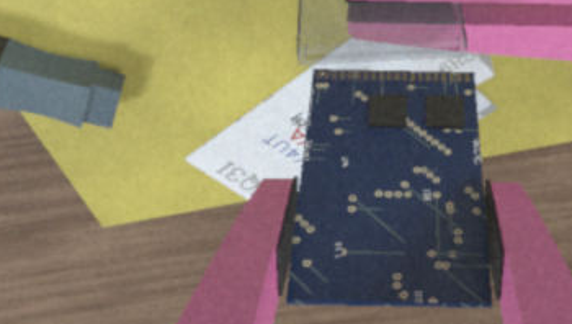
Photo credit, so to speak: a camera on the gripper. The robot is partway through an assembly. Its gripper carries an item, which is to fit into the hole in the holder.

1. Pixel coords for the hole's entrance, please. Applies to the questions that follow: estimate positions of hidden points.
(382, 53)
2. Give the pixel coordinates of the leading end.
(393, 72)
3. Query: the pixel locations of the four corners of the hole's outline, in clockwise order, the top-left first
(304, 54), (459, 46), (459, 52), (305, 60)
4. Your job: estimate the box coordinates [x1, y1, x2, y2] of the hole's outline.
[304, 46, 459, 60]
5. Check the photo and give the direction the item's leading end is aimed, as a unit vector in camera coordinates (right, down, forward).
[0.01, -0.71, 0.70]
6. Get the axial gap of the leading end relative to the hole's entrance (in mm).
12.2 mm
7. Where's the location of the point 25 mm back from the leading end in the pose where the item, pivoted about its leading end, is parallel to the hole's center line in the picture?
(398, 143)
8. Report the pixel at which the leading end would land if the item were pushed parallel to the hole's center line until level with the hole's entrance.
(391, 41)
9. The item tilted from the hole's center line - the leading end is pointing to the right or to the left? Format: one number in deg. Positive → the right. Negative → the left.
4
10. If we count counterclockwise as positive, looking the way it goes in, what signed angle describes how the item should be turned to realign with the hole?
2°
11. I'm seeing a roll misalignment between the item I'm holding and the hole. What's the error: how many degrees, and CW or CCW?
2° CW
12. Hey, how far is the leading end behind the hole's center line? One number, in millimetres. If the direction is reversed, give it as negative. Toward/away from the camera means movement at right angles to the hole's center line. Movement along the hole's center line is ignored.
-4.2
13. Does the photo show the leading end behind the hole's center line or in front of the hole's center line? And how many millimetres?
in front, 4.2 mm
